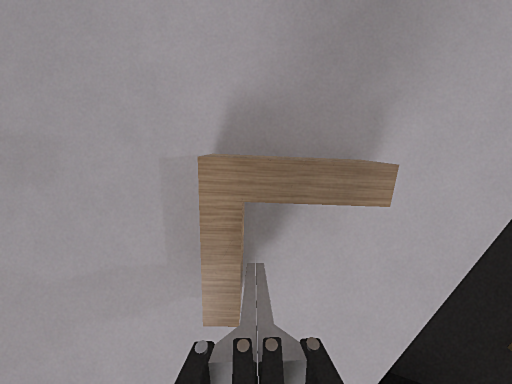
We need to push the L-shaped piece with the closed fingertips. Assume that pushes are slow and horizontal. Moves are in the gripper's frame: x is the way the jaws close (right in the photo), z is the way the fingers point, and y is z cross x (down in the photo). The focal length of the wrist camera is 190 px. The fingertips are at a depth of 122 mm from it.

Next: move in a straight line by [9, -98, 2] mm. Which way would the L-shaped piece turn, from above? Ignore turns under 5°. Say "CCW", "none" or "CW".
none

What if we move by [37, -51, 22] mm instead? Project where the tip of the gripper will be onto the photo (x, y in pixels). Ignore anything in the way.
[307, 188]
